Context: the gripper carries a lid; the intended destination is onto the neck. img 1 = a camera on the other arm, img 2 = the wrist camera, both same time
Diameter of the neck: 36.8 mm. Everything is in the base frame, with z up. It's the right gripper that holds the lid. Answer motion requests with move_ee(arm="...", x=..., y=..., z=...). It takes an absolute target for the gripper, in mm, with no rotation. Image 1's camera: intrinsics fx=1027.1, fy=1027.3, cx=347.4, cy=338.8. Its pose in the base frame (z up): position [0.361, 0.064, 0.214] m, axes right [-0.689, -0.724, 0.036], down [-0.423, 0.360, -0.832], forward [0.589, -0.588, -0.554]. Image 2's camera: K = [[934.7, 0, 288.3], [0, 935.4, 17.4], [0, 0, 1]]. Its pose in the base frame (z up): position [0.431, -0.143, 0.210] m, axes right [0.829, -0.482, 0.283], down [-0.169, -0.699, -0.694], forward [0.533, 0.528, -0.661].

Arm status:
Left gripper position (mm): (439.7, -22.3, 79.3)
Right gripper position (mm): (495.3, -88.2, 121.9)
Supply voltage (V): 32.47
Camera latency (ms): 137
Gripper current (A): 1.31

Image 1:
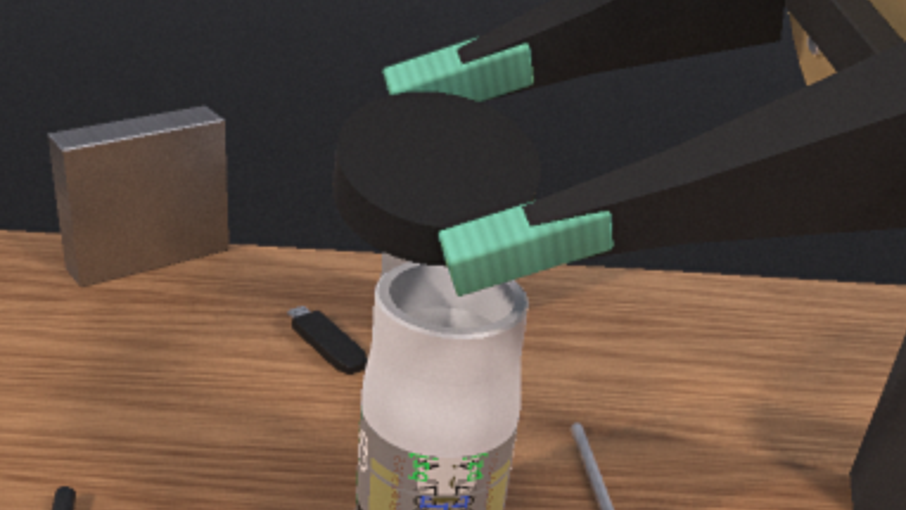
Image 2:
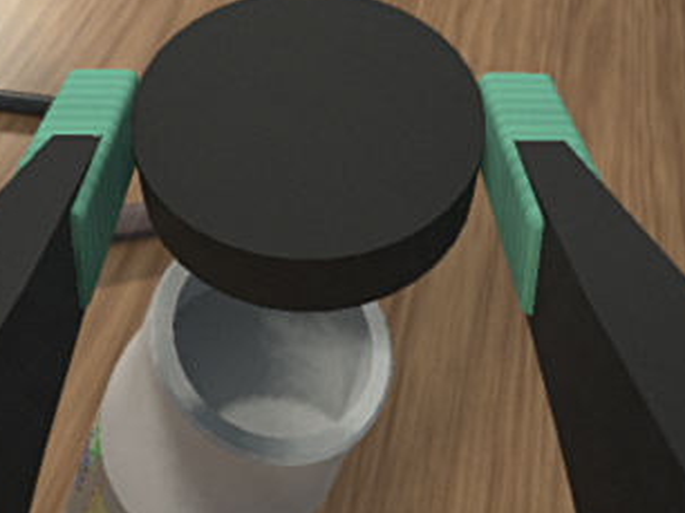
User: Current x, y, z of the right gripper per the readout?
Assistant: (495.3, -88.2, 121.9)

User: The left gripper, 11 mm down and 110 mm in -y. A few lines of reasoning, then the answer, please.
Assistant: Now at (439.7, -22.3, 79.3)
Move by (0.0, -110.0, -11.0)
x: 439.7 + 0.0 = 439.7
y: -22.3 - 110.0 = -132.3
z: 79.3 - 11.0 = 68.3
So: move_ee(arm="left", x=439.7, y=-132.3, z=68.3)
